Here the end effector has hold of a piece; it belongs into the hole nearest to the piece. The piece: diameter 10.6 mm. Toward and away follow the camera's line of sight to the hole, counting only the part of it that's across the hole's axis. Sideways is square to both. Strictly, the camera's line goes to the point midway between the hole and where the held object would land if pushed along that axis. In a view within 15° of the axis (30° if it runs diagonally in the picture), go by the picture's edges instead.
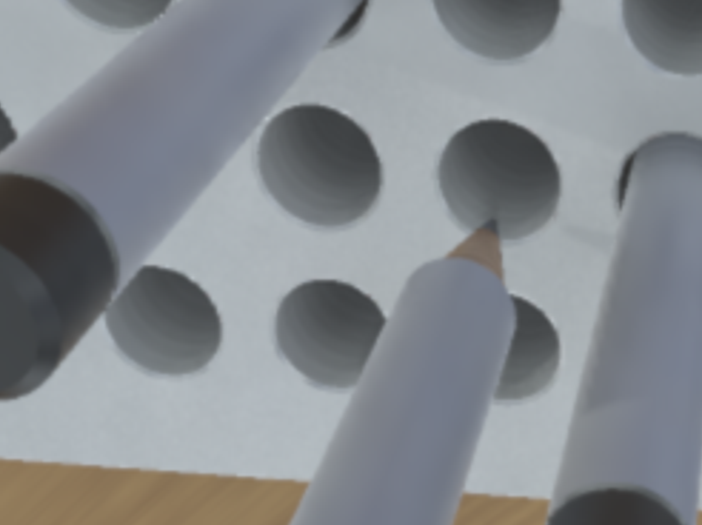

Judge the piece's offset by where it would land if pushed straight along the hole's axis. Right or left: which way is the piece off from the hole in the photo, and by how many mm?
Right, 1.0 mm

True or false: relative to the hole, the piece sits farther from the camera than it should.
True

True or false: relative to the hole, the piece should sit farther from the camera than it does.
False
